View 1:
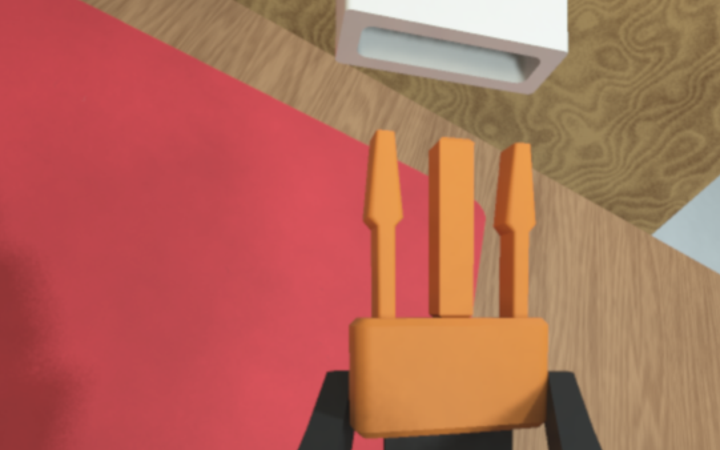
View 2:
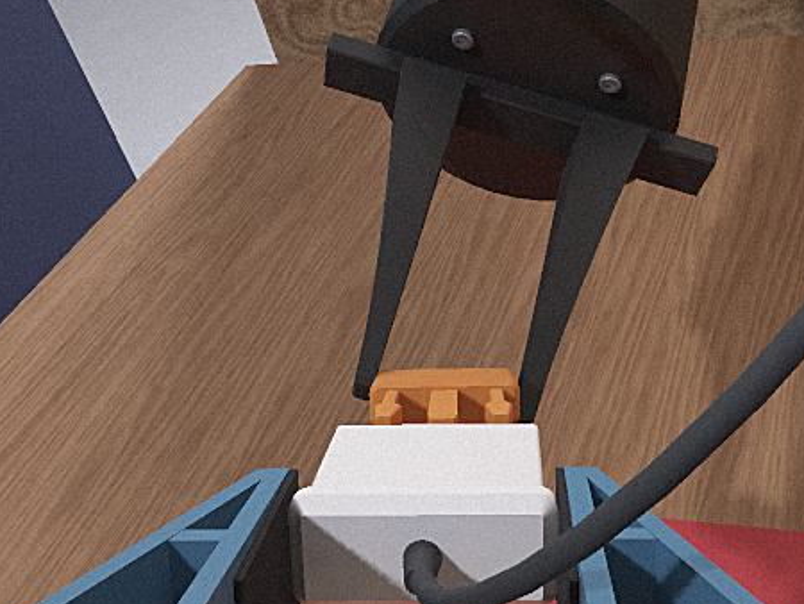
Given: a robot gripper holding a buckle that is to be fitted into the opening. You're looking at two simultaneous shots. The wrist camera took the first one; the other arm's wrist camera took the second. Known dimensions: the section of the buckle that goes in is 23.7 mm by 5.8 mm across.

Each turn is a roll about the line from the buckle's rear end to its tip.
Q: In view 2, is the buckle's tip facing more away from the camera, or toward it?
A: toward
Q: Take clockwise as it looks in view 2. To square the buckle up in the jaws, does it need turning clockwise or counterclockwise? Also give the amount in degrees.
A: 17 deg clockwise
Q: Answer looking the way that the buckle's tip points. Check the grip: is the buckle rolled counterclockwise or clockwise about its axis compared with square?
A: clockwise
